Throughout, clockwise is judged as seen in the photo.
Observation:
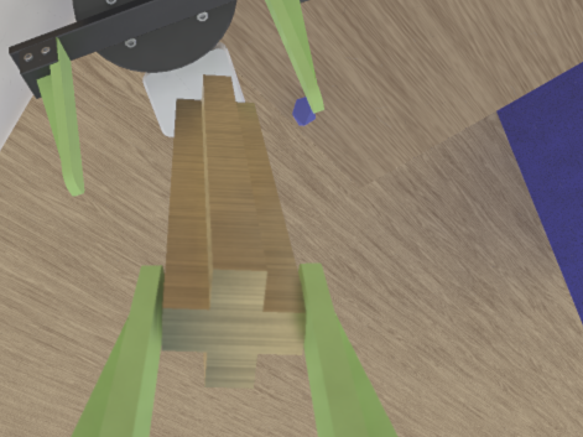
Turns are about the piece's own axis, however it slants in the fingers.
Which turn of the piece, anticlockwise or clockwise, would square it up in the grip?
Anticlockwise

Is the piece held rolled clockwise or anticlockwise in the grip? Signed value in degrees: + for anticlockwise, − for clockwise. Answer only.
-5
